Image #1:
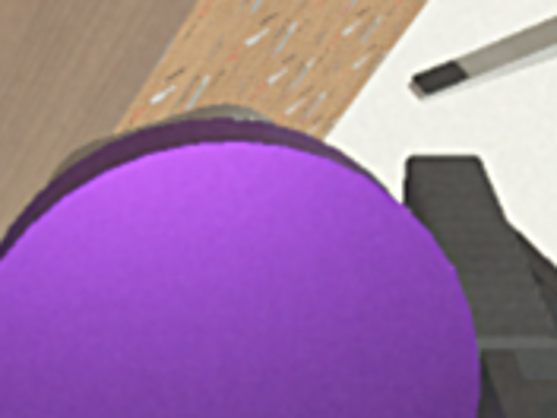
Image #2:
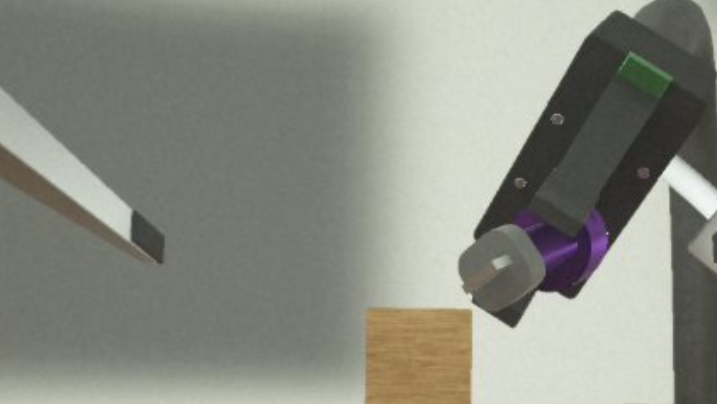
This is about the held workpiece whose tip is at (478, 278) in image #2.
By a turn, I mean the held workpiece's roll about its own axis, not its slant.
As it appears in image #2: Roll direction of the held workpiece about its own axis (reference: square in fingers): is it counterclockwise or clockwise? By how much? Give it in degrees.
18° clockwise

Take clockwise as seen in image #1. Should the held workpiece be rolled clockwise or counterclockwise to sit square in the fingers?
clockwise

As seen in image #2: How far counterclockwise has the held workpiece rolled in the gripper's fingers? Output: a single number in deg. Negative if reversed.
-18
